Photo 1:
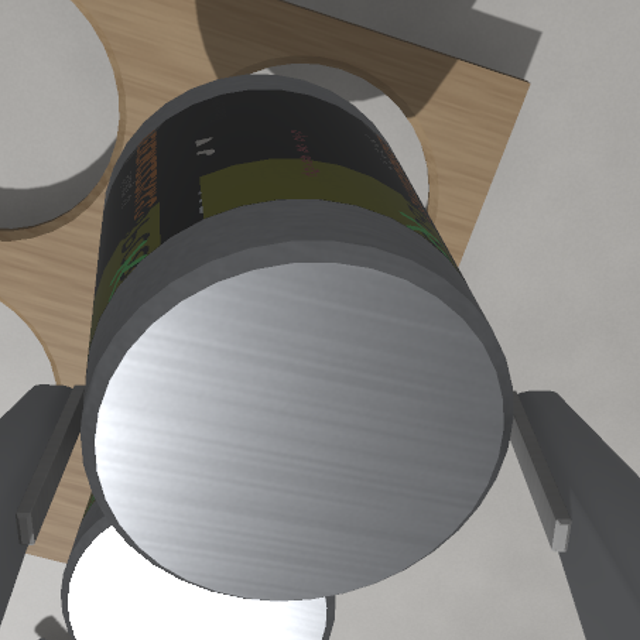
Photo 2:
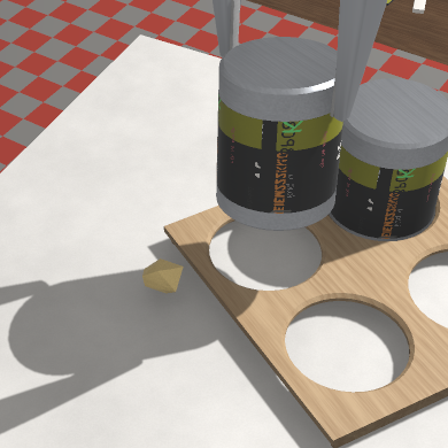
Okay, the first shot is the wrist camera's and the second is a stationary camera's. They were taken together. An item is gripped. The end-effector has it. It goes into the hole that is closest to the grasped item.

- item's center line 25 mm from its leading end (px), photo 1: [268, 280]
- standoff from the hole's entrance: 45.8 mm
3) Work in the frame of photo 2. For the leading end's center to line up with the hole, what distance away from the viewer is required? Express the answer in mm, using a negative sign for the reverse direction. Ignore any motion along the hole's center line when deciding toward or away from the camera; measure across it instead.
+11.1
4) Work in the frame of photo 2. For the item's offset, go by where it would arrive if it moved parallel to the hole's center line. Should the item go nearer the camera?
No
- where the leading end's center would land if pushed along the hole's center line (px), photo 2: [269, 261]
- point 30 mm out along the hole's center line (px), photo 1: [301, 236]
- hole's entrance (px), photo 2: [265, 247]
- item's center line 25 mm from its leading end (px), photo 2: [277, 158]
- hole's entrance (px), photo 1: [301, 199]
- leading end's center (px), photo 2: [274, 199]
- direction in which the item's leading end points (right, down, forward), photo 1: [-0.11, -0.56, 0.82]
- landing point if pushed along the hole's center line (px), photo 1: [264, 170]
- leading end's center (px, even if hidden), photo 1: [257, 225]
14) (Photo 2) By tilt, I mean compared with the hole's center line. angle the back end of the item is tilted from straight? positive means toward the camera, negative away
-9°
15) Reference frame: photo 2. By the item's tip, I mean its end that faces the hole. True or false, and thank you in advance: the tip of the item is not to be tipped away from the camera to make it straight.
False
